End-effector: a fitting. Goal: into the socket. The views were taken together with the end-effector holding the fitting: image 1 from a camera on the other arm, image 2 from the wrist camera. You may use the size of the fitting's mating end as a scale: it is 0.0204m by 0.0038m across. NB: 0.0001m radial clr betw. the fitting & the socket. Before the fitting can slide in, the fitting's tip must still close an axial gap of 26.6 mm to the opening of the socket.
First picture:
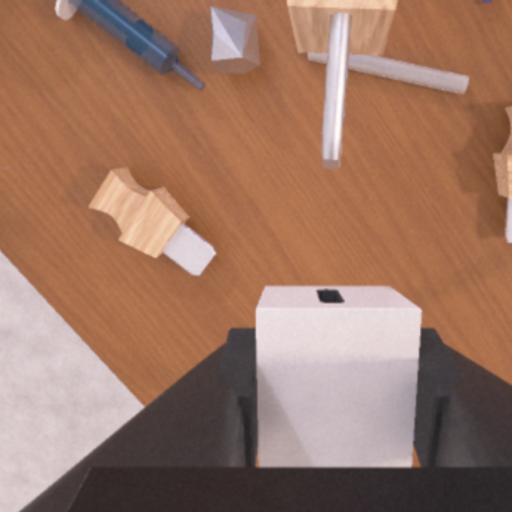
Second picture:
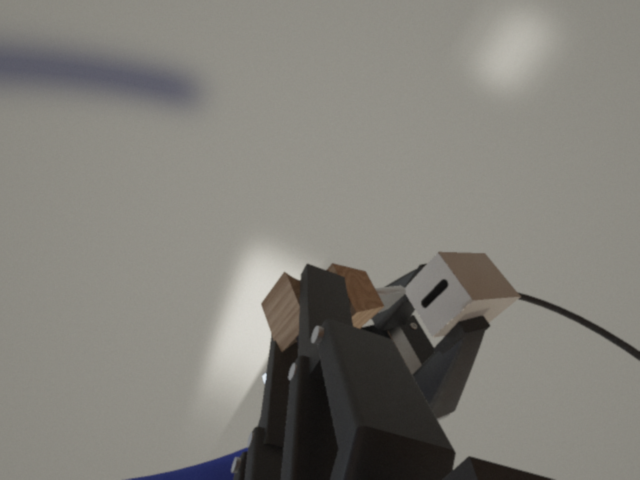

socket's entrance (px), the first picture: [329, 295]
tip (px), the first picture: [331, 164]
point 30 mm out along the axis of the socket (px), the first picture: [332, 147]
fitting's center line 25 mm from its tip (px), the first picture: [341, 23]
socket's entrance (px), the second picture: [434, 293]
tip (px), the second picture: [394, 298]
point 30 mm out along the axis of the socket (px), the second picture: [392, 296]
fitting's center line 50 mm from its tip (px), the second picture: [311, 309]
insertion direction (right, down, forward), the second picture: [0.82, 0.04, 0.57]
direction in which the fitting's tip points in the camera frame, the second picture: [0.79, 0.00, 0.61]
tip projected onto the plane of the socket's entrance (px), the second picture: [431, 296]
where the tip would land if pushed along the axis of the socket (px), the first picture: [328, 297]
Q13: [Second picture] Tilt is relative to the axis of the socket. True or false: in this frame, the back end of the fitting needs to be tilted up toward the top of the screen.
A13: True
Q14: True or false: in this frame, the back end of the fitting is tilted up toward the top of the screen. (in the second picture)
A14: False
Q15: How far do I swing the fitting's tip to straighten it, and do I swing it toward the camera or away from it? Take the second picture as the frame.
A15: 2°, toward the camera
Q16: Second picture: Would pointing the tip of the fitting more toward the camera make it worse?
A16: No
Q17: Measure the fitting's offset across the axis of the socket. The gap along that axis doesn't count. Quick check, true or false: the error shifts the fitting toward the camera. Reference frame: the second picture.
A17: False
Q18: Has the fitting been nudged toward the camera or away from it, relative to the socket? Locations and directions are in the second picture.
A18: Away from it
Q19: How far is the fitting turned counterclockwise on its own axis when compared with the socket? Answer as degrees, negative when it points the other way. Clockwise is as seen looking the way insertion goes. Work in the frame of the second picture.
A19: -5
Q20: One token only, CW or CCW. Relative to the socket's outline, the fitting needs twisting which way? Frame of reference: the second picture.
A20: CCW
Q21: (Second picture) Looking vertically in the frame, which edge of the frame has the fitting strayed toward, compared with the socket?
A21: The bottom edge
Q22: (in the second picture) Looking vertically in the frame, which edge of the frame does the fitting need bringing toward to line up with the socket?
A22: The top edge
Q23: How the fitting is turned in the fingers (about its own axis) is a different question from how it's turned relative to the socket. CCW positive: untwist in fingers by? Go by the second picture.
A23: +13°
